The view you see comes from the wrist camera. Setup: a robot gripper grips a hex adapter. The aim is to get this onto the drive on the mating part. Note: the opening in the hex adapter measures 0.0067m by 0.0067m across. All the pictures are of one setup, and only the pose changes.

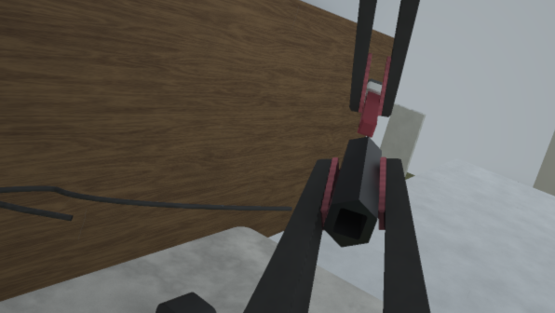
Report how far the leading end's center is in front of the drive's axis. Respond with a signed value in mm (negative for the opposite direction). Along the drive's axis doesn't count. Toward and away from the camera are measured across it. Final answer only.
0

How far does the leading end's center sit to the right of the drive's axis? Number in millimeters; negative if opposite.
0

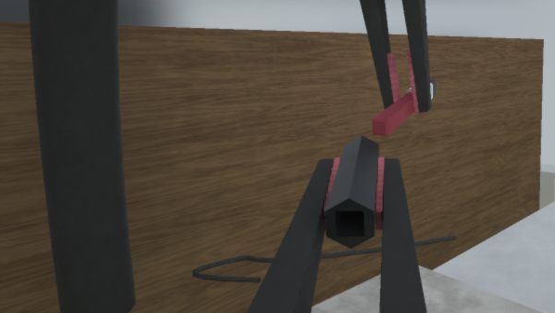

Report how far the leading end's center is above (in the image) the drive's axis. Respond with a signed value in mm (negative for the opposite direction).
-4

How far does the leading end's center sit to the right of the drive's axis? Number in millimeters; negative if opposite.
0

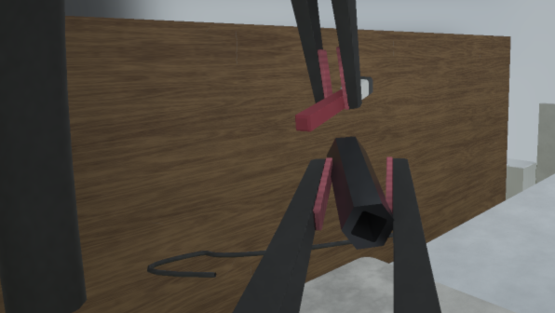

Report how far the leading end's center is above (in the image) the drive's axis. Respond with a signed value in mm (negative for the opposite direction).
-4

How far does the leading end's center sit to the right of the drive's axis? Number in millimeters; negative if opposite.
24
